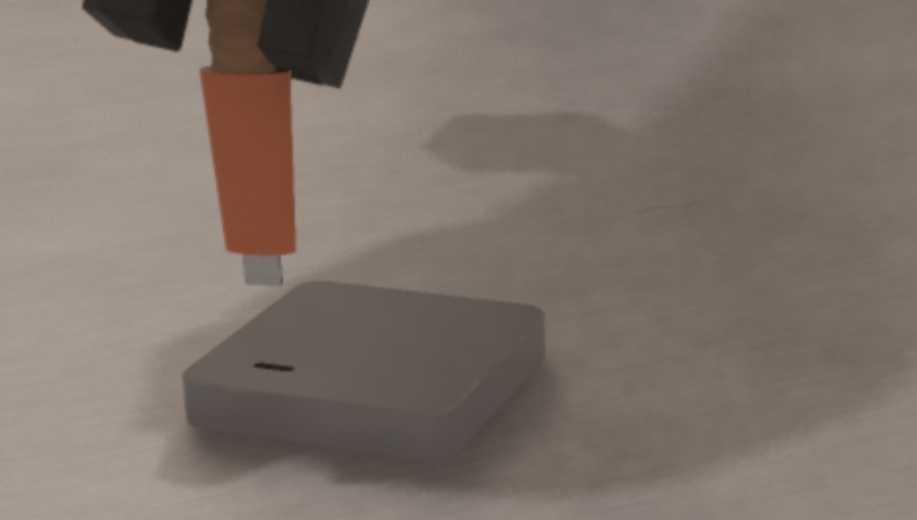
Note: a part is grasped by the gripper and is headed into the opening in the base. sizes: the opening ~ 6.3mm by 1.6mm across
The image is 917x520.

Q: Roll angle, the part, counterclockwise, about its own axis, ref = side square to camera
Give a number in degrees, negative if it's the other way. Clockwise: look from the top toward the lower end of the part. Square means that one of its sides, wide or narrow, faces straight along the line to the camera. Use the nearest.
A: -20

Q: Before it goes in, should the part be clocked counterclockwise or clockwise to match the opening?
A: clockwise

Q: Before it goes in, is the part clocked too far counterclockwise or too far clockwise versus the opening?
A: counterclockwise

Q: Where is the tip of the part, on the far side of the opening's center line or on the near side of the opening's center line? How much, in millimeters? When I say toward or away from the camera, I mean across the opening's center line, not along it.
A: 3.7 mm to the near side

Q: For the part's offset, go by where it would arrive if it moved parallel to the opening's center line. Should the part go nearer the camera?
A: No

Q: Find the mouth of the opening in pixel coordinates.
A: (274, 367)

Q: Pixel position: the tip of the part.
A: (263, 284)

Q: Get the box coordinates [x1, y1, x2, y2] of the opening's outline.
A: [253, 362, 294, 371]

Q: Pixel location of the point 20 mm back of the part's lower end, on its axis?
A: (252, 153)

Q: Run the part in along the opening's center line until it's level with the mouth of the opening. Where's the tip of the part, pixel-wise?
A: (272, 377)
